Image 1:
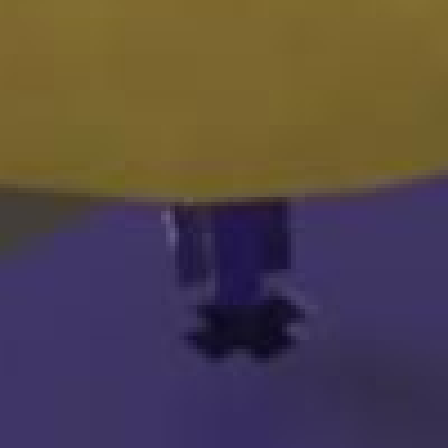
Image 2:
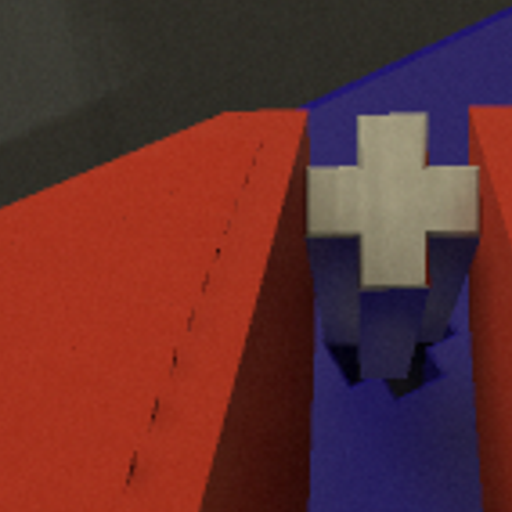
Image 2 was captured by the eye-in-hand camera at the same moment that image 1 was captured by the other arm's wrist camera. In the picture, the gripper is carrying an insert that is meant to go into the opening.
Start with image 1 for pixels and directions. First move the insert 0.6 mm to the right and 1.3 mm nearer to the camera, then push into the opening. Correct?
Not yet. That move goes the wrong way. Tilt the insert's top 16.1° further from the camera, pivoting on its leading end. Turn it 28.1° anticlockwise, as seen from its top. Move the insert 0.6 mm to the right and 1.3 mm further from the camera. Then guide it straight in.
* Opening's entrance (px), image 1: (248, 323)
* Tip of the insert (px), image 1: (232, 262)
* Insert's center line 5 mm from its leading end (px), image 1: (227, 216)
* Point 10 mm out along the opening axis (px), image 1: (235, 206)
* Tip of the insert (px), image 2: (382, 320)
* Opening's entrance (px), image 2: (391, 337)
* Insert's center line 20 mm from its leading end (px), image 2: (385, 282)
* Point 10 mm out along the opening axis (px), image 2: (393, 281)
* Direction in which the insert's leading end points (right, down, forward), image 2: [-0.02, 0.12, 0.99]
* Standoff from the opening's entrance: 6.3 mm
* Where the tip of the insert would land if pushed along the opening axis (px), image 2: (381, 354)
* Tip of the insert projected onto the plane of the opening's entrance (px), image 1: (240, 335)

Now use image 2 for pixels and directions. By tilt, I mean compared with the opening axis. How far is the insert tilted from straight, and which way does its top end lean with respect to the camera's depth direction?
16.1 degrees, top end toward the camera

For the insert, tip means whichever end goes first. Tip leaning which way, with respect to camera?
Away from the camera.
